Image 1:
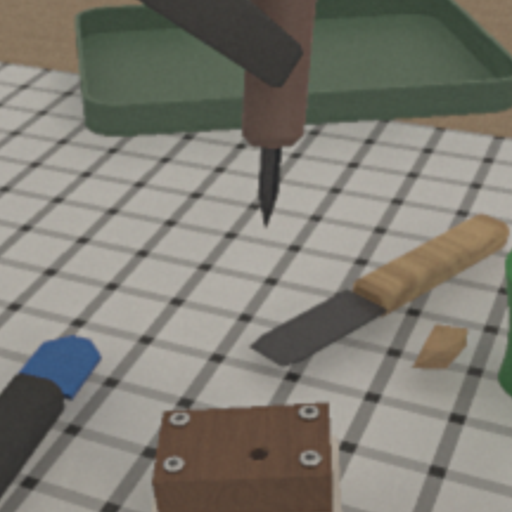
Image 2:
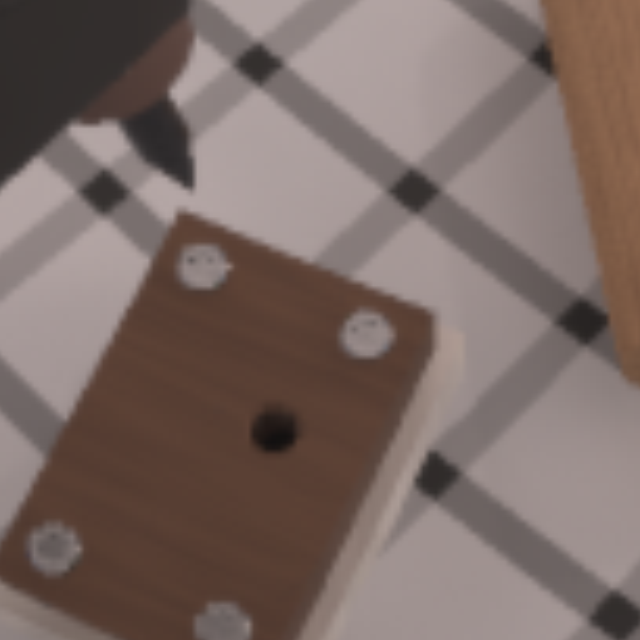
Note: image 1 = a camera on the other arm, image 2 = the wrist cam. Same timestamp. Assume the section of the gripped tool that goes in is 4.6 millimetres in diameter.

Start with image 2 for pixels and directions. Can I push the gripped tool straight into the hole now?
Not yet. Swing the gripped tool's back end 13° right and 13° down in the image, pivoting on its leading end. Move the gripped tool 0.1 cm right and 0.6 cm down in the image. Then slide it straight in.
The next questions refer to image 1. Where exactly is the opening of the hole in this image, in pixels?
(257, 452)
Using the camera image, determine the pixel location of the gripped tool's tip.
(265, 227)
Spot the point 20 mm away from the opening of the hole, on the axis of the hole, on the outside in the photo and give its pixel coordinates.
(253, 391)
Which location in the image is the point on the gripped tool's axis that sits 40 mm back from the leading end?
(281, 12)
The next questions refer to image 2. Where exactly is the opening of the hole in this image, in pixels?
(273, 429)
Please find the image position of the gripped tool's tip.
(191, 187)
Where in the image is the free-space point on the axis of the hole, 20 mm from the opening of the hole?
(255, 386)
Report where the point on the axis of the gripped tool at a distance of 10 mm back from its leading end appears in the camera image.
(147, 116)
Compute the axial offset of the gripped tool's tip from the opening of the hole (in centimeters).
6.1 cm
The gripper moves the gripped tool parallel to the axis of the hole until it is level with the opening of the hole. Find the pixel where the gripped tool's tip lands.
(262, 373)
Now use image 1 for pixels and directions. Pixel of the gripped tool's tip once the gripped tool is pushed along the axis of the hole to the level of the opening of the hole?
(278, 442)
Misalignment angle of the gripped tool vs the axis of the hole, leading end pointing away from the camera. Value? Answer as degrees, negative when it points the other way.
-17
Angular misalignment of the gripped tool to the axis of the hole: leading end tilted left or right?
Left
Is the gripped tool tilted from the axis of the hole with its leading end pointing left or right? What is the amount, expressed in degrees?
Left, 8°
